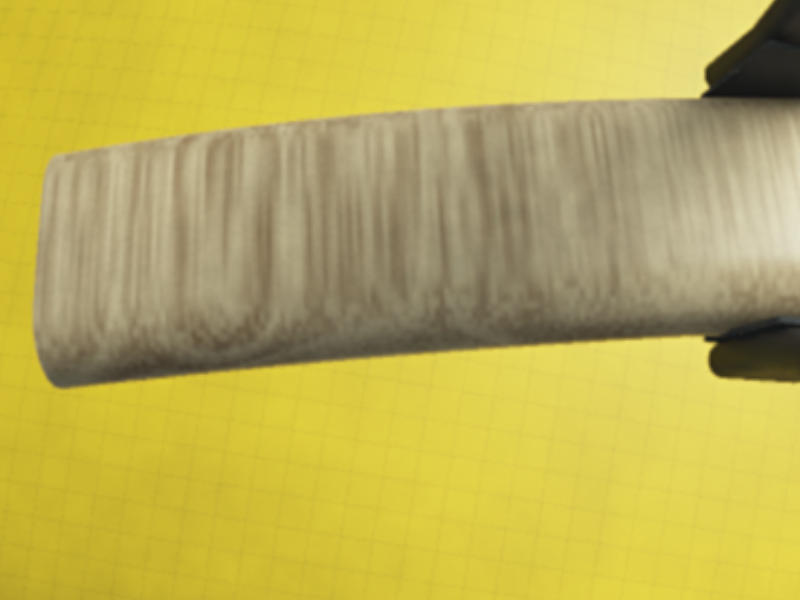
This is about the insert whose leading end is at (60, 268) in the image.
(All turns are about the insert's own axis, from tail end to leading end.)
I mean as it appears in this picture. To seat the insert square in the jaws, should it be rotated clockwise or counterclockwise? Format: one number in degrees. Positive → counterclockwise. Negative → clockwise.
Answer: 12
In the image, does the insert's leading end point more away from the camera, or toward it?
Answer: Away
